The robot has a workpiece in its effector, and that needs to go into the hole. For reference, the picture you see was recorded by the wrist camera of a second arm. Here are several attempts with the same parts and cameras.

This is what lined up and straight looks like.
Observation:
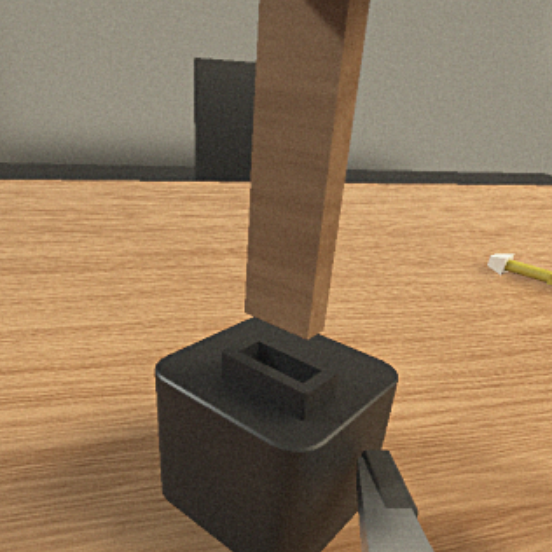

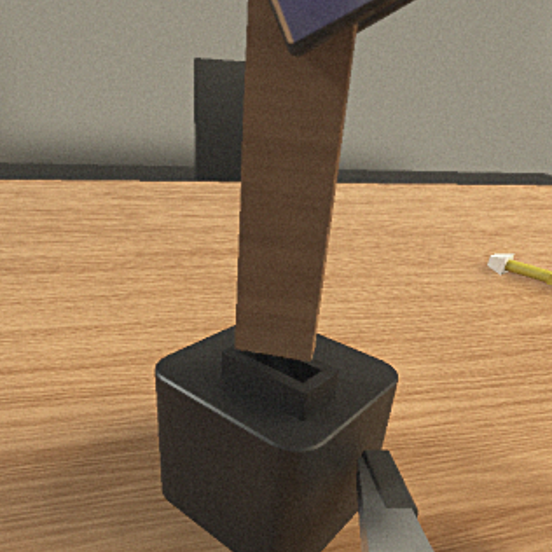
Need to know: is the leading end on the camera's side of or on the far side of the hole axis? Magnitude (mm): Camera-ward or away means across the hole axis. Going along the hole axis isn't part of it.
1.3 mm to the far side

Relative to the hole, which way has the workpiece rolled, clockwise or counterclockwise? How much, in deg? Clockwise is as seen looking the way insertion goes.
26° counterclockwise

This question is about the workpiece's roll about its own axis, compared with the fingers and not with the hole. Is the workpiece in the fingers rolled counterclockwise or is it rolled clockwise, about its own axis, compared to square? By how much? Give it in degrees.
0°

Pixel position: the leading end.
[274, 349]

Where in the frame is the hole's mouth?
[279, 360]

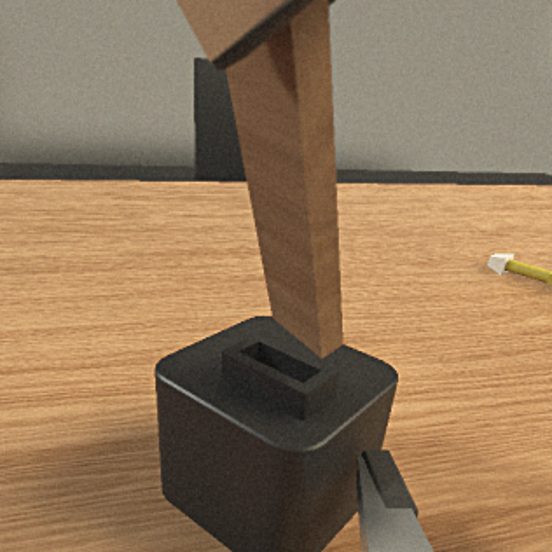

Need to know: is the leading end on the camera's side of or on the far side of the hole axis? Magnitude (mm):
1.3 mm to the far side

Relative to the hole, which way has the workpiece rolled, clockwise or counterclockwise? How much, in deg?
14° clockwise

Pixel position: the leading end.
[306, 330]

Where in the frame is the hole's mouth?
[279, 360]

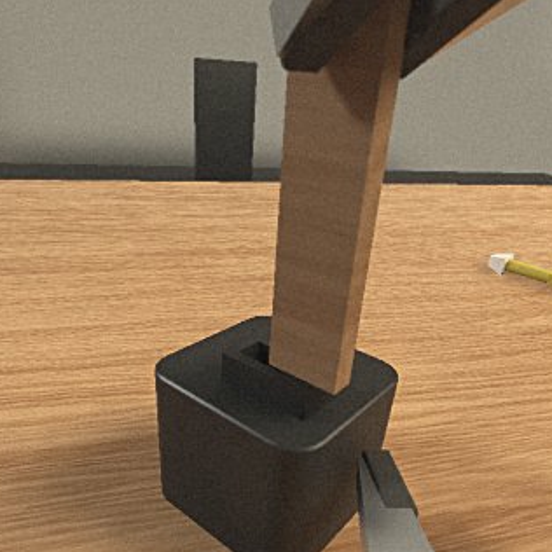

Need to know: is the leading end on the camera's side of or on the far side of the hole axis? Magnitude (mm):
5.1 mm to the camera's side

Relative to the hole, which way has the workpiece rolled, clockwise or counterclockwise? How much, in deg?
0°

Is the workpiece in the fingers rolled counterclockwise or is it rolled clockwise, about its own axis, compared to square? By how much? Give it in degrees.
25° counterclockwise

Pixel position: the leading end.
[308, 374]

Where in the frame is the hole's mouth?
[279, 360]

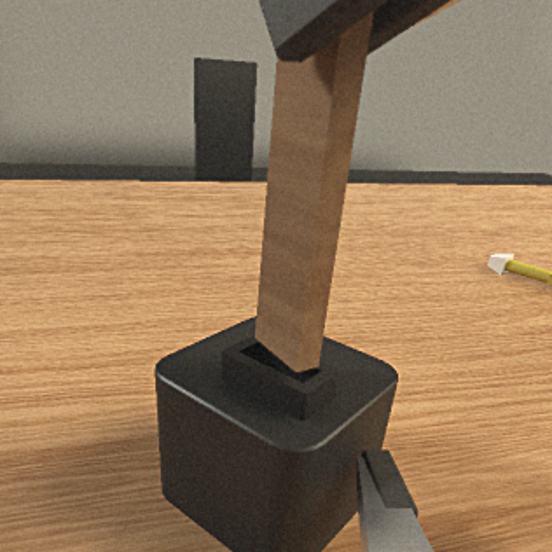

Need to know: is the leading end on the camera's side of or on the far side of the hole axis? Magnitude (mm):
1.5 mm to the far side

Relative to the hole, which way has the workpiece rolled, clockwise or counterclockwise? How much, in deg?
19° clockwise

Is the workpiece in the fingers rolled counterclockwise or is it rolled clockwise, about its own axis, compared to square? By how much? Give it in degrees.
19° clockwise

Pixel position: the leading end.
[285, 352]

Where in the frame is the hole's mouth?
[279, 360]

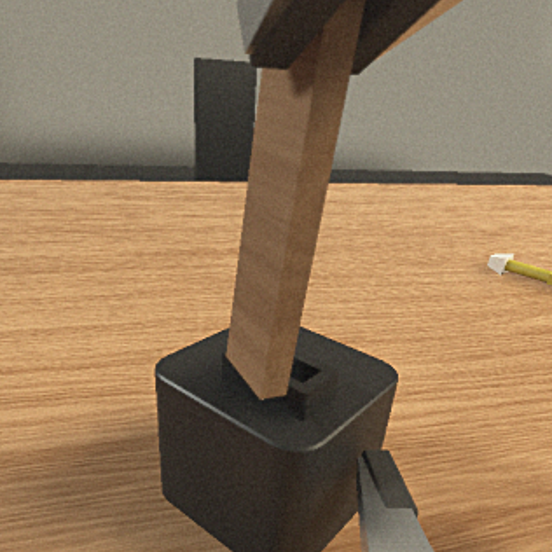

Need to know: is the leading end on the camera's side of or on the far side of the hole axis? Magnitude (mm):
8.5 mm to the camera's side

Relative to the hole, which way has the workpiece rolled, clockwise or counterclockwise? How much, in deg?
23° clockwise

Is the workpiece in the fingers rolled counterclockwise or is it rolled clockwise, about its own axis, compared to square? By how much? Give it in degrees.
0°

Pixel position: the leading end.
[254, 375]

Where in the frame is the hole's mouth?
[279, 360]

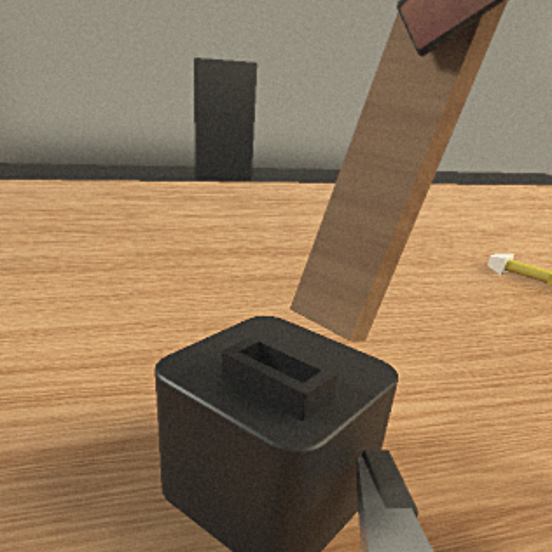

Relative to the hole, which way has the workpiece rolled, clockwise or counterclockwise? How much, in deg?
8° clockwise

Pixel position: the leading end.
[326, 325]

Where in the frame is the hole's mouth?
[279, 360]

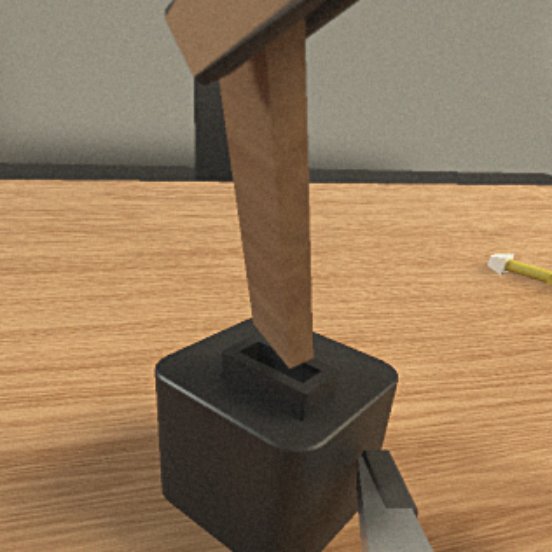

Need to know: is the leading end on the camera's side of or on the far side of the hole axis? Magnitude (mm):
2.7 mm to the far side

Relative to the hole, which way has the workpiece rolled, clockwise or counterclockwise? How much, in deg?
22° clockwise

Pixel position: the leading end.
[282, 340]

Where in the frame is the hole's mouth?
[279, 360]
